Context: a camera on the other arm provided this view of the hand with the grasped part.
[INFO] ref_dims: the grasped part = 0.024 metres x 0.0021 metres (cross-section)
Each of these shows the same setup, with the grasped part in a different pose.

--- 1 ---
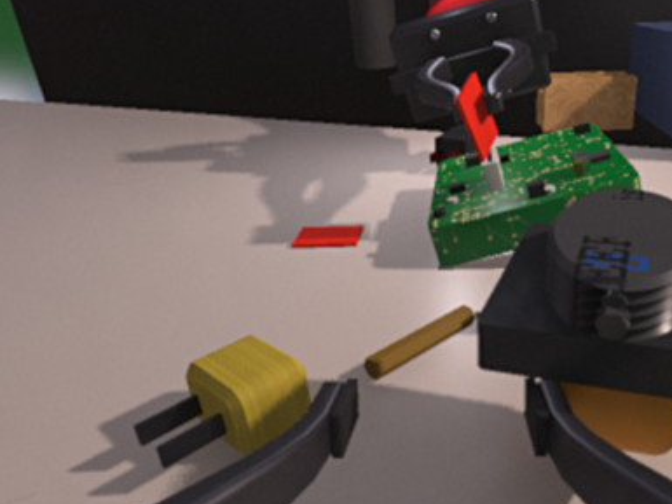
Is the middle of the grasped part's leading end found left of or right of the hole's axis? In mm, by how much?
right, 1 mm
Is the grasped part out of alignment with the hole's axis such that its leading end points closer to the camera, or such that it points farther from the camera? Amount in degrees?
farther, 13°
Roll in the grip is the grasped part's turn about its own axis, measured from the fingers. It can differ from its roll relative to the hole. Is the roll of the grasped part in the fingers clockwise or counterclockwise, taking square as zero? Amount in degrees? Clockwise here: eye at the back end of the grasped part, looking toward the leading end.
clockwise, 22°
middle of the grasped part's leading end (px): (489, 147)
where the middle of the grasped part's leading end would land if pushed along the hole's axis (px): (491, 155)

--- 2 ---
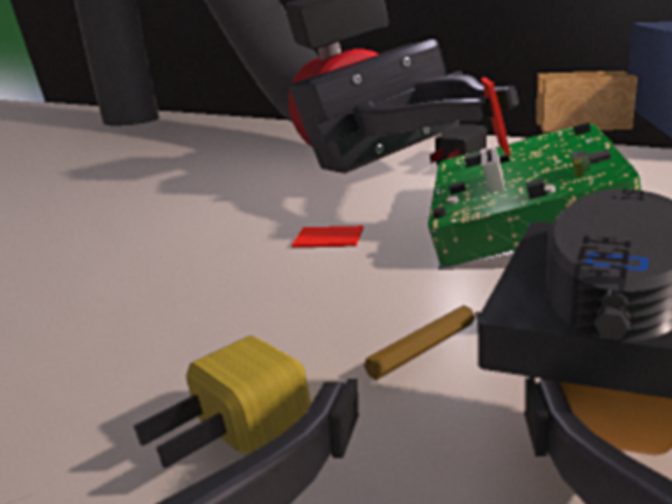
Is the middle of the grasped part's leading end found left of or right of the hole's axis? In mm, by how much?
right, 8 mm
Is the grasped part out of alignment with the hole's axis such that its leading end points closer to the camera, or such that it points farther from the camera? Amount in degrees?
0°
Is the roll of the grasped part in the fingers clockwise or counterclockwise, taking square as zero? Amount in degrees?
clockwise, 28°
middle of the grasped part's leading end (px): (504, 149)
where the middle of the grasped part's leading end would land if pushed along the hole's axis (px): (505, 152)

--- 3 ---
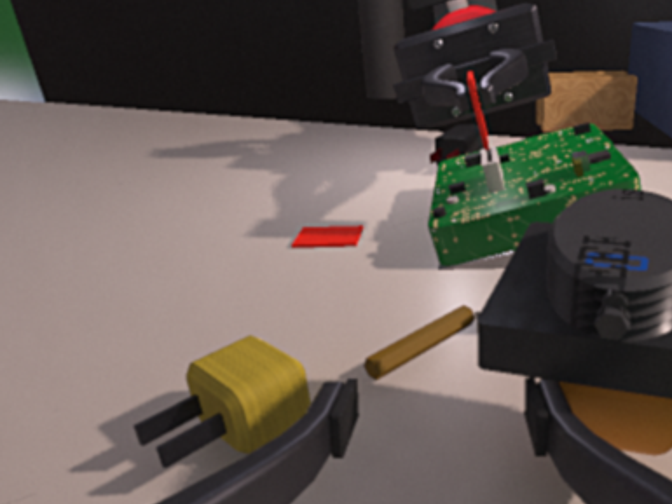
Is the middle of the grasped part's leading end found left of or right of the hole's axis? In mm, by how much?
0 mm
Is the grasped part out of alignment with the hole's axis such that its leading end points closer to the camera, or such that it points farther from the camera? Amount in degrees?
0°
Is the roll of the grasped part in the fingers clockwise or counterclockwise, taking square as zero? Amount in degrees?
0°
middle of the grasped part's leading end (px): (486, 144)
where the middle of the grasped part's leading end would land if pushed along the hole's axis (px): (489, 155)

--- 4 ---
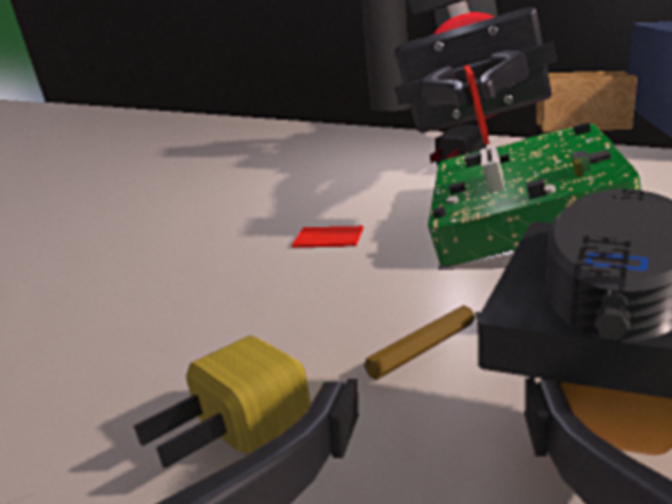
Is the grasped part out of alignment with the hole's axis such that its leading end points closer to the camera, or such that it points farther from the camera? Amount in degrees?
farther, 3°
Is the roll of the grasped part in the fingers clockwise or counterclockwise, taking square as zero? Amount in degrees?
counterclockwise, 4°
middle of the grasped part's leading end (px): (485, 138)
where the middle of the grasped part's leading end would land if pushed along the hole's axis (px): (489, 154)

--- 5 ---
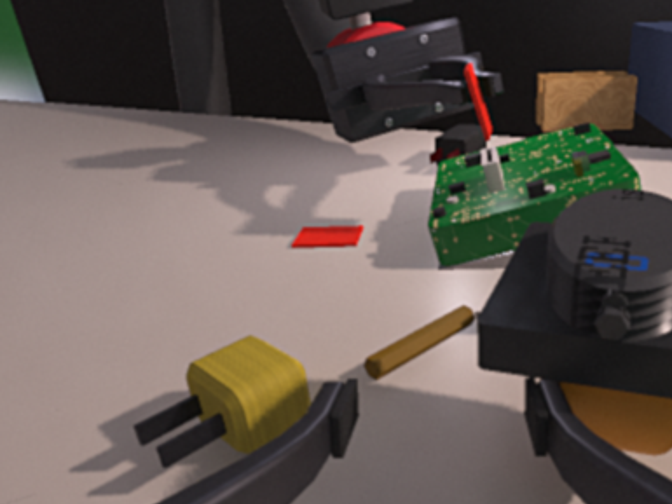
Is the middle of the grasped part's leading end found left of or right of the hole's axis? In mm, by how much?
right, 2 mm
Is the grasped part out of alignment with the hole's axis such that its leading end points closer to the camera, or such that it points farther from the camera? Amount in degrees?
0°
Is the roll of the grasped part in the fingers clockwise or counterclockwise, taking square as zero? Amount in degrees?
clockwise, 29°
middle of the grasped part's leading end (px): (488, 134)
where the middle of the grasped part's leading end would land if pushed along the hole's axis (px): (493, 152)

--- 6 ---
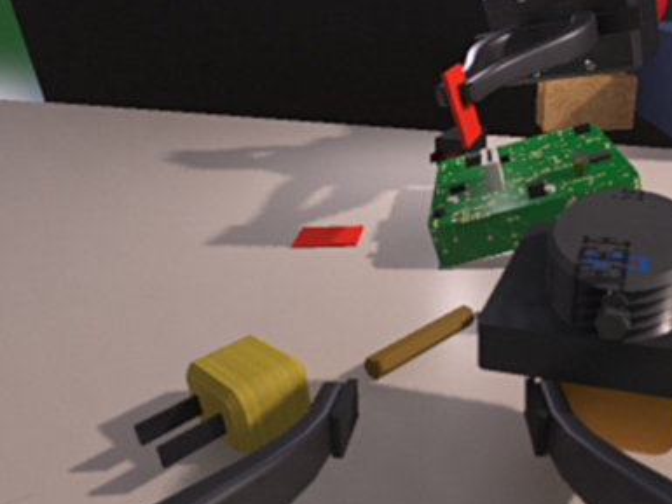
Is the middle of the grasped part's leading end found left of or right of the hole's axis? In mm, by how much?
left, 6 mm
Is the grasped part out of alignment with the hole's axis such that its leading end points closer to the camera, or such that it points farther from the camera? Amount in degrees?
closer, 1°
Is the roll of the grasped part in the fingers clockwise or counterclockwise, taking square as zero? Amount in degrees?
counterclockwise, 18°
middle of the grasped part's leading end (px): (472, 140)
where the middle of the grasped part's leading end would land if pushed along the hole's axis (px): (478, 163)

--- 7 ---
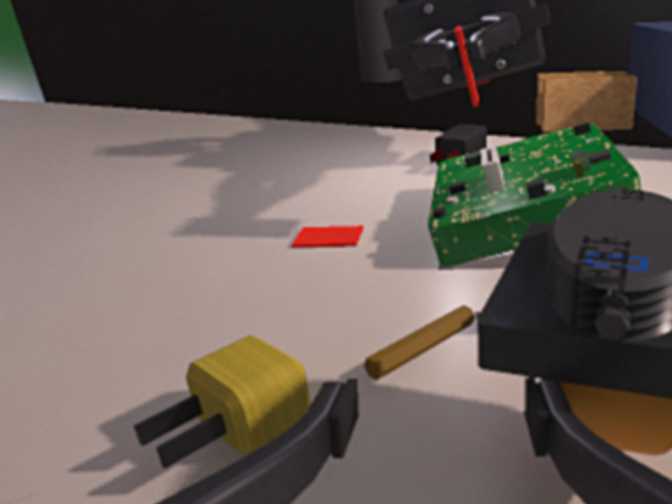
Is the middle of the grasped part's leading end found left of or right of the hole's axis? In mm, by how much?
0 mm
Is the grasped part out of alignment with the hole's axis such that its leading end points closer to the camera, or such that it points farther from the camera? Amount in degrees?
0°
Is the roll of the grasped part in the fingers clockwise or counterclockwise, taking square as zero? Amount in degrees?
0°
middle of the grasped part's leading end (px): (476, 102)
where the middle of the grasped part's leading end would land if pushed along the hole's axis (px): (489, 155)
